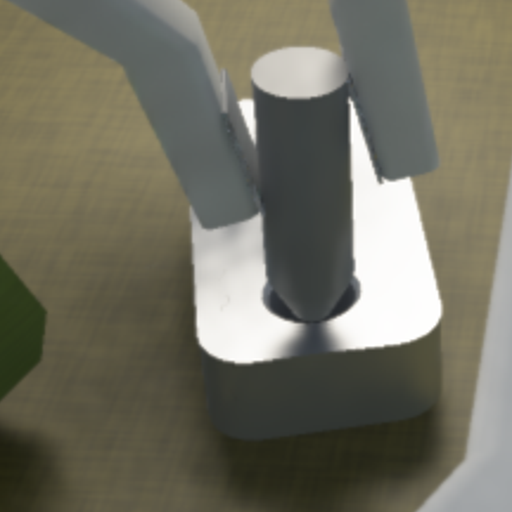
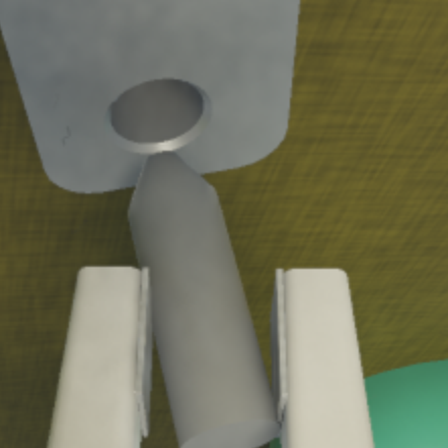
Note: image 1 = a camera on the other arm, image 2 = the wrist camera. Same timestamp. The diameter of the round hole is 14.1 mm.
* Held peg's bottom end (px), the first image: (312,310)
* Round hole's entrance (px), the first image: (312,292)
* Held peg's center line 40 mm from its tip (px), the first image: (302,104)
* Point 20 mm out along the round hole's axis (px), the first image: (304,194)
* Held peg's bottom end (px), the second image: (162,162)
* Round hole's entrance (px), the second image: (158,118)
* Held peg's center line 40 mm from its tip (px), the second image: (221,400)
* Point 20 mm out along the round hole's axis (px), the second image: (184,230)
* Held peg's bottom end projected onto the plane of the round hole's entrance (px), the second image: (159,150)
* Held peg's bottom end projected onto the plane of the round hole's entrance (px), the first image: (313,321)

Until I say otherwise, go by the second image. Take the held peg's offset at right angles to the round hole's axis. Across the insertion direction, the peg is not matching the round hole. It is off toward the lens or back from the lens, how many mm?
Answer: Back from the lens, 7.4 mm.

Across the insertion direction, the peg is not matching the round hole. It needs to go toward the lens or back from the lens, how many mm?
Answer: Toward the lens, 7.4 mm.

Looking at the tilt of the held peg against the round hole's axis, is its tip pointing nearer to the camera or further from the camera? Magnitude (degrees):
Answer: Nearer, 1 degree

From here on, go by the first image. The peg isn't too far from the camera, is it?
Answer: No, it isn't.

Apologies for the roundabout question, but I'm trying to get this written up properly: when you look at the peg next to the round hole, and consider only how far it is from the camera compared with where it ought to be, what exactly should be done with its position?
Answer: Move it farther from the camera

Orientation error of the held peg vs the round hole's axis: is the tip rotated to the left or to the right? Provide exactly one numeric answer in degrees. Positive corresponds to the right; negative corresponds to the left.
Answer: -1
